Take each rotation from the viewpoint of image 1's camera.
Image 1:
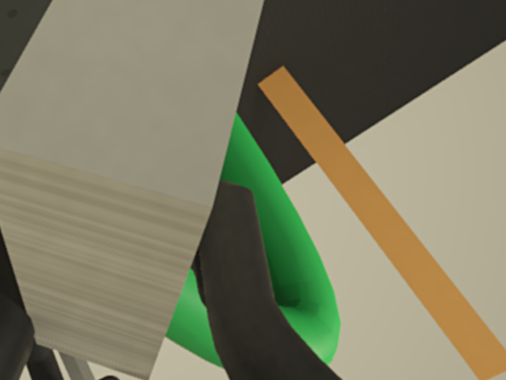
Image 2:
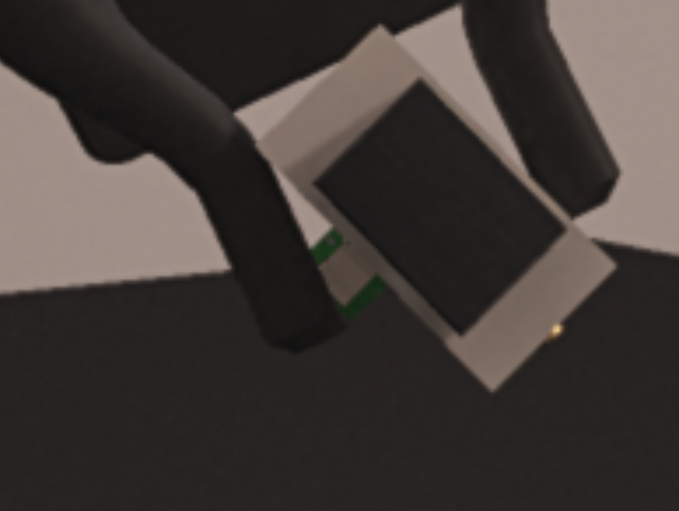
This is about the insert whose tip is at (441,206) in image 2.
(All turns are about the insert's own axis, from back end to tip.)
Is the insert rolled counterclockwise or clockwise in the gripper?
clockwise
